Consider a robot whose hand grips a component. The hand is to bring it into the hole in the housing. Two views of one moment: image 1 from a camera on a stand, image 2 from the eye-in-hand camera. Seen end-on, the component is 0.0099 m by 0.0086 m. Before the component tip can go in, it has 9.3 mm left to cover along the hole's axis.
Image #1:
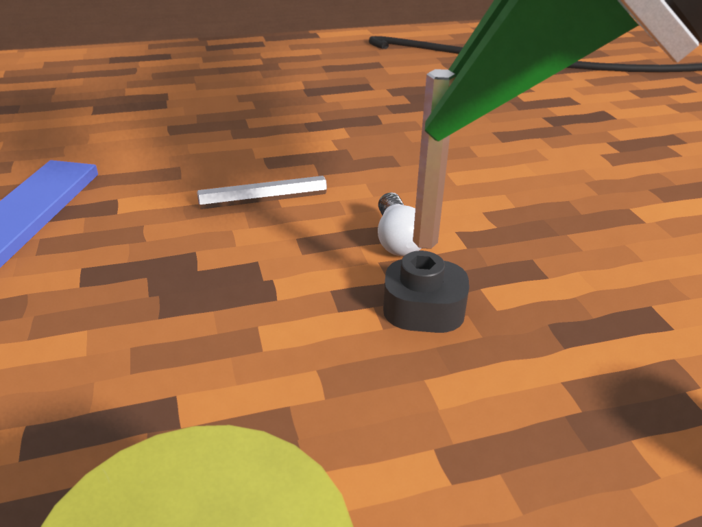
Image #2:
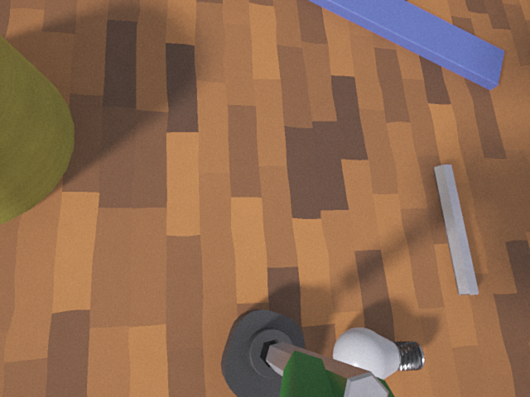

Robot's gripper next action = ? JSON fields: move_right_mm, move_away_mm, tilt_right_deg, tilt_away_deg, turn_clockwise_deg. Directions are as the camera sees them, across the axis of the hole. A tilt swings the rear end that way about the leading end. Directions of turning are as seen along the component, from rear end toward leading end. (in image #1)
{"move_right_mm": 0.0, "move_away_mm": 0.0, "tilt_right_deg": 0, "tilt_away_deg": 0, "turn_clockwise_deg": 0}
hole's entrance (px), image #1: [423, 262]
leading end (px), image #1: [425, 243]
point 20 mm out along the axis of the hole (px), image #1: [427, 219]
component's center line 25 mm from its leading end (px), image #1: [430, 186]
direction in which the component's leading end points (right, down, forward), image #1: [-0.01, 0.81, 0.59]
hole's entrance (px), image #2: [272, 353]
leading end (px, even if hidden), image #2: [278, 356]
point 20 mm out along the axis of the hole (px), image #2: [286, 360]
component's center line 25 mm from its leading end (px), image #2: [299, 366]
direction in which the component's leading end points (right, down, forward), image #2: [-0.21, 0.28, 0.94]
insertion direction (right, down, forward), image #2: [-0.21, 0.28, 0.94]
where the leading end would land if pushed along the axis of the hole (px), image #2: [272, 353]
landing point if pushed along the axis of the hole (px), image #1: [423, 262]

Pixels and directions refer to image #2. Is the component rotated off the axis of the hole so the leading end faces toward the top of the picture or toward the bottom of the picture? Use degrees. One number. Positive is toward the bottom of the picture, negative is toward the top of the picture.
0
